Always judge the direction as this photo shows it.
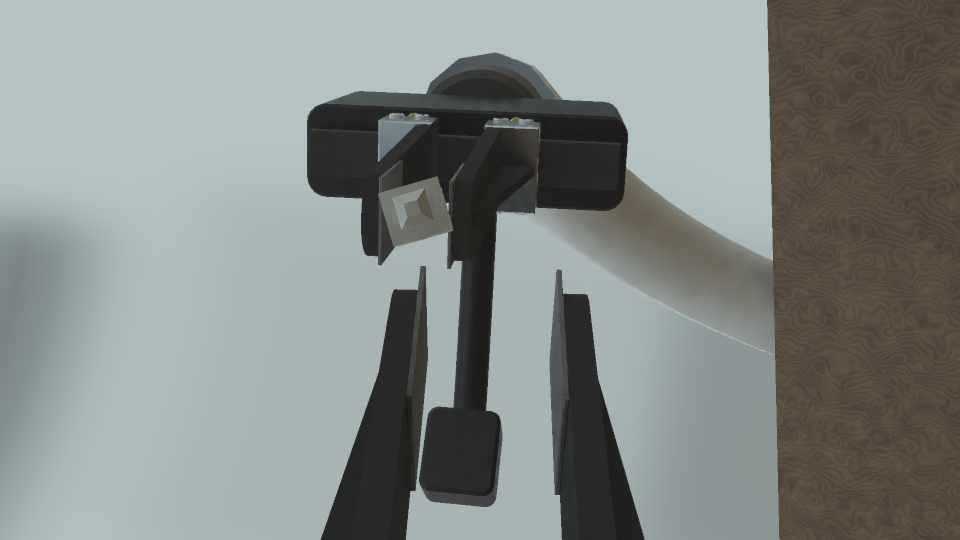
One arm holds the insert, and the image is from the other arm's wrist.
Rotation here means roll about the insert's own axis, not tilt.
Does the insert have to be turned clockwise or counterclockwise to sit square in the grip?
clockwise

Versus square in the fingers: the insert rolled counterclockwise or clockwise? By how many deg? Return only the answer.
19.3 deg counterclockwise
